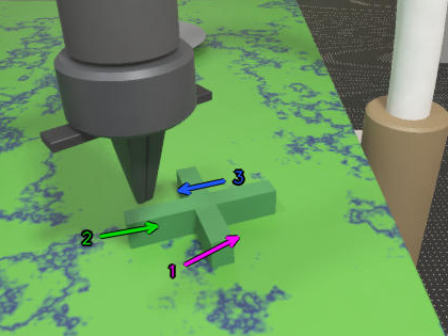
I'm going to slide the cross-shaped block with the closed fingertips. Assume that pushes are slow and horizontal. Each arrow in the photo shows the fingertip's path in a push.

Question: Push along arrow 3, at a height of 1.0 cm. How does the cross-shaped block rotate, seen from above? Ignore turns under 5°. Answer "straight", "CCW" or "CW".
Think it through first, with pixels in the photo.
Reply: The push goes from [223, 181] to [179, 190].
In the photo, it goes mostly left.
The center of mass is at [202, 212].
The push's line passes above the center of mass.
Pushing left, above the center of mass, turns it counterclockwise.
Answer: CCW
